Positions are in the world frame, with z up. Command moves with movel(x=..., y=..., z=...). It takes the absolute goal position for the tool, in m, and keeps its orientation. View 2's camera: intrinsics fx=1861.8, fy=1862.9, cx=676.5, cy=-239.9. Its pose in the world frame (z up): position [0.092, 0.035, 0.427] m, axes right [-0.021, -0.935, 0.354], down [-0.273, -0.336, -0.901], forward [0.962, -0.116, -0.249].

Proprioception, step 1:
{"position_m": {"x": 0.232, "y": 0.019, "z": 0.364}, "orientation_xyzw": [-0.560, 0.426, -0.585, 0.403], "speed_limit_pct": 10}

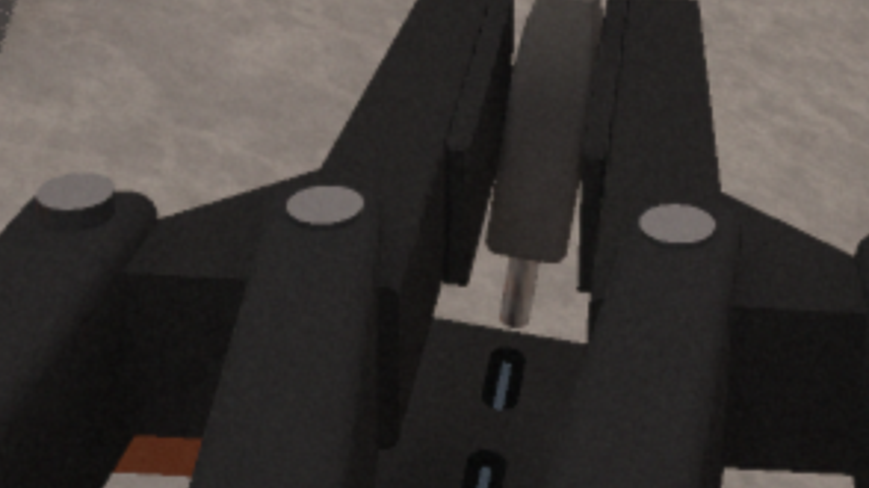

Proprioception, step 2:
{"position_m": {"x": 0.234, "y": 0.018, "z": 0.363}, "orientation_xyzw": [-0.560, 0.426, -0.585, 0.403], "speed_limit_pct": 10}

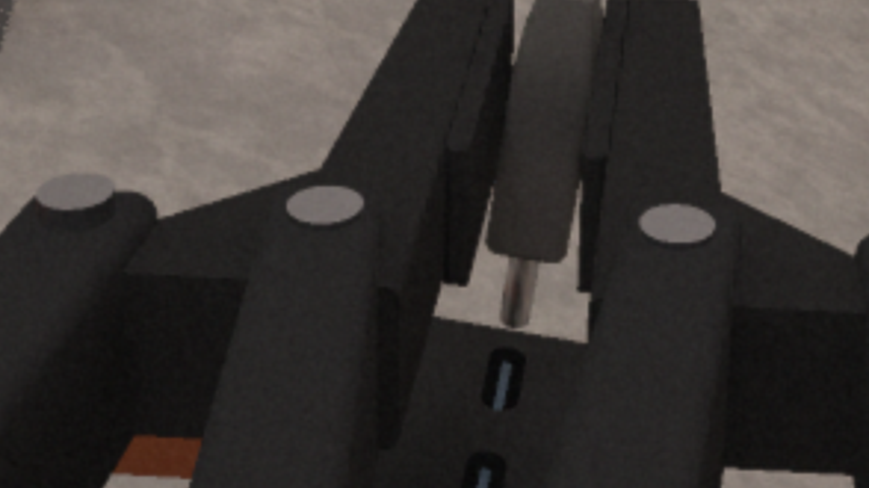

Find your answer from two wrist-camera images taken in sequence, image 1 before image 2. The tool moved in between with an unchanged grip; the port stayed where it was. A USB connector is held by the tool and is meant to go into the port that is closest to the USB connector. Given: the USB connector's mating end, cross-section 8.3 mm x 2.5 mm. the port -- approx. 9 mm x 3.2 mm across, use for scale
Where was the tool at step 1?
{"x": 0.232, "y": 0.019, "z": 0.364}
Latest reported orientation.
[-0.560, 0.426, -0.585, 0.403]
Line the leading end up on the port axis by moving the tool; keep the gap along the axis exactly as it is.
movel(x=0.234, y=0.018, z=0.363)
